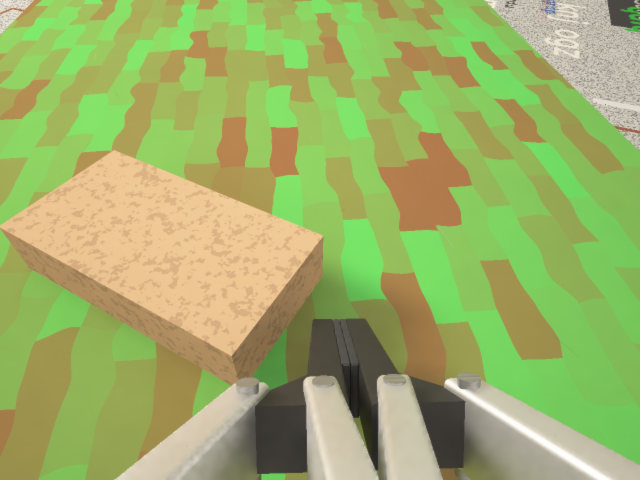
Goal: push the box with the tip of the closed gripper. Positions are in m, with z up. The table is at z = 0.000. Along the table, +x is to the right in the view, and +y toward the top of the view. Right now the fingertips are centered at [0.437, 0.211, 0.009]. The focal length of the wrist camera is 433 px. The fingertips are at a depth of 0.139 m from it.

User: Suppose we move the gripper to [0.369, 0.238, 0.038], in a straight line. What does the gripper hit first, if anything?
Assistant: The box
